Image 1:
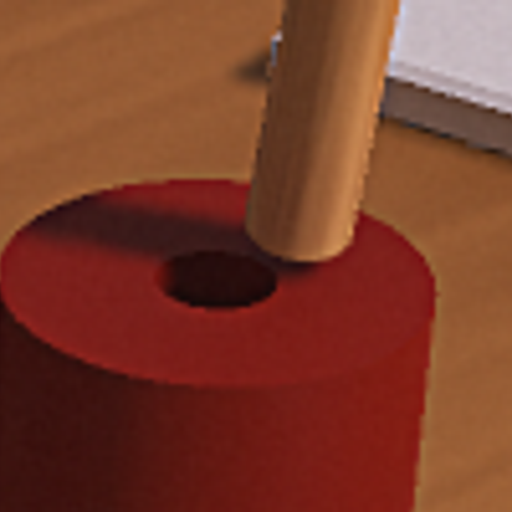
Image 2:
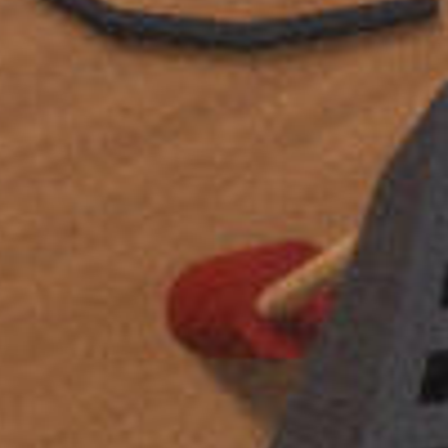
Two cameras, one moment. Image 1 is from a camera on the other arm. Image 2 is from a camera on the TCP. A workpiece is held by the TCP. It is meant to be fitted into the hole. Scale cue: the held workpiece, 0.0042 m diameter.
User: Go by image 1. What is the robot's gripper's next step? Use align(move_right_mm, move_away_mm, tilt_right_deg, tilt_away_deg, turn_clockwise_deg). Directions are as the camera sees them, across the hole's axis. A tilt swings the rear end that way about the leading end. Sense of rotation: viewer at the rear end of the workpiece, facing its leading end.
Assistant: align(-3.0, -1.8, -5, 10, 0)
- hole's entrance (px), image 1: (216, 280)
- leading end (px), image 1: (298, 225)
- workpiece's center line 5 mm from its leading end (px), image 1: (320, 115)
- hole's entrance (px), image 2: (291, 299)
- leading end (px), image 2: (272, 304)
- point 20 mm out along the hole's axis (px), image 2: (363, 290)
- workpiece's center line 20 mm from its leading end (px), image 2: (338, 263)
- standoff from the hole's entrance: 2 mm
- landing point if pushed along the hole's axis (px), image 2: (267, 304)
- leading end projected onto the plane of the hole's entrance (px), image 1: (294, 263)
